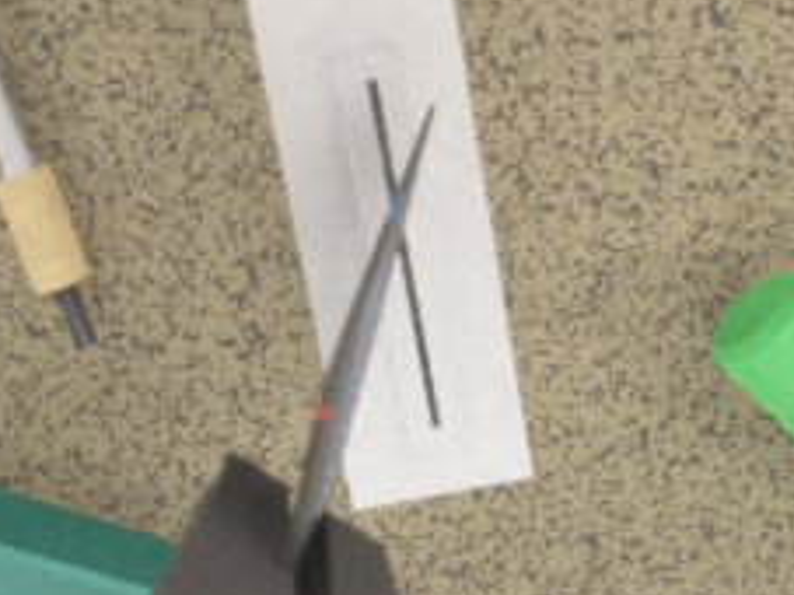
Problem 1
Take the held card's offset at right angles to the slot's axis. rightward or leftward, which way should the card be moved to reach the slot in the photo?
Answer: rightward

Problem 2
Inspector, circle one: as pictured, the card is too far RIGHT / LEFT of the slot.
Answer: Left

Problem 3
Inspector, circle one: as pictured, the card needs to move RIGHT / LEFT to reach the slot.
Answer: Right

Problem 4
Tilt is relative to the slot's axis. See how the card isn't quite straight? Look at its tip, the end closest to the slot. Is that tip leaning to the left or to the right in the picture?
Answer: Right

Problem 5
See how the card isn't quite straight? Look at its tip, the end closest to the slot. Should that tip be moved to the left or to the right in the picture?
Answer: Left

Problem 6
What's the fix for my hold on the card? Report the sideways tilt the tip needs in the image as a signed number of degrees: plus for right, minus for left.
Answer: -9.6°

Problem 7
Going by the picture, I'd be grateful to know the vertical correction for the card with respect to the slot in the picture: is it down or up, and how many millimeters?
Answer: Up, 0.9 mm

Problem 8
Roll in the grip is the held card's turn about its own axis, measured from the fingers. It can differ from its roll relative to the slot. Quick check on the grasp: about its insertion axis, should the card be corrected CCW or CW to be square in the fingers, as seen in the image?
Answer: CW

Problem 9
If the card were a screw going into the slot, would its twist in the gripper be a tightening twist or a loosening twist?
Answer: It would be a loosening twist of 21.2 degrees.

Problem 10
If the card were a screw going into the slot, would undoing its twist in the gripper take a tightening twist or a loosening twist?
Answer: It would take a tightening twist of 21.2 degrees.

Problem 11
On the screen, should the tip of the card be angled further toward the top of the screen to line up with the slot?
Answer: No

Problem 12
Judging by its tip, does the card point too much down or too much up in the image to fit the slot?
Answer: up

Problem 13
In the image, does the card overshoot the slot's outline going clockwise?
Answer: Yes.
